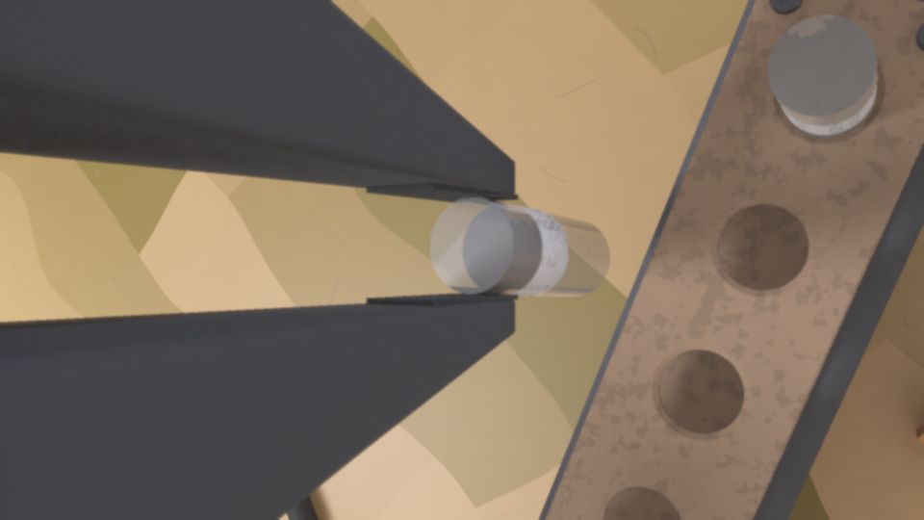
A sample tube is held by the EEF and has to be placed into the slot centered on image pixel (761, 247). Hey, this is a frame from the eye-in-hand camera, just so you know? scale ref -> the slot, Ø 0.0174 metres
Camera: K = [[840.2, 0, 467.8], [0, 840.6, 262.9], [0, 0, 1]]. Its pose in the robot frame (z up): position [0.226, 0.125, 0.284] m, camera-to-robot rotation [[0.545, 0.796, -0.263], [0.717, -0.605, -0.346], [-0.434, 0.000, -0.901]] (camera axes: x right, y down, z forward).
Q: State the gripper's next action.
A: Swing the sample tube's back end 5 deg right and 3 deg down in the image, pivoting on its tip. Shift the sample tube 38.5 mm right and 2.1 mm up in the image. Then push it straight in.
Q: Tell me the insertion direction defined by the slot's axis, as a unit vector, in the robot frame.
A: [0.00, 0.00, -1.00]
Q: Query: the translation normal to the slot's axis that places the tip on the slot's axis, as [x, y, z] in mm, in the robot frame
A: [21.6, 32.0, 0.0]
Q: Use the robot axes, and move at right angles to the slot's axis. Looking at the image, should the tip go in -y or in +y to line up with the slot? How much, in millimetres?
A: +y, 32.0 mm
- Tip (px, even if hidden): [575, 258]
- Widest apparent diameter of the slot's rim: 92 px
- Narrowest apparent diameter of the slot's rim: 87 px
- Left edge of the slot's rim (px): [717, 247]
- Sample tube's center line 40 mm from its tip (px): [483, 247]
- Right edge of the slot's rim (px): [808, 246]
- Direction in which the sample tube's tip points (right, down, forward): [0.52, 0.04, 0.85]
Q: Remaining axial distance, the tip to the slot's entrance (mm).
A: Hard to tell when looking along the axis: probably 0 to 13 mm. A side view would settle it.
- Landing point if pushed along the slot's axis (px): [576, 258]
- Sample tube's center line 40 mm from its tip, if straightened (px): [502, 257]
